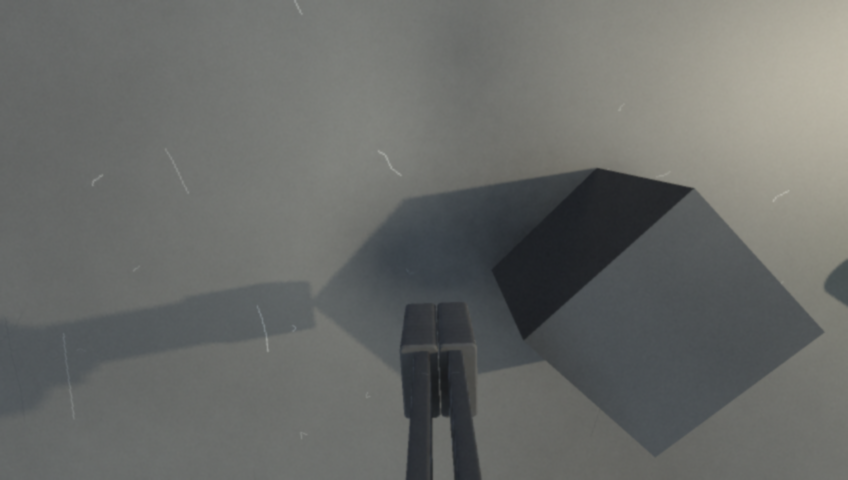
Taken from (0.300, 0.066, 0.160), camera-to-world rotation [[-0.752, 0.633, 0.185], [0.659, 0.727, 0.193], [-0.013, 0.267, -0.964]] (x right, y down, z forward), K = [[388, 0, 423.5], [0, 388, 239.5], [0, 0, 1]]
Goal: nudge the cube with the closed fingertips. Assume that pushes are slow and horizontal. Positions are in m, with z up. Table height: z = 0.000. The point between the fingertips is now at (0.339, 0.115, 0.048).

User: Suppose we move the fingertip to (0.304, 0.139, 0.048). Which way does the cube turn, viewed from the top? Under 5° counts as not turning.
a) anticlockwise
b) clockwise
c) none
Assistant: c

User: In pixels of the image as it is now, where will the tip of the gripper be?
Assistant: (568, 319)
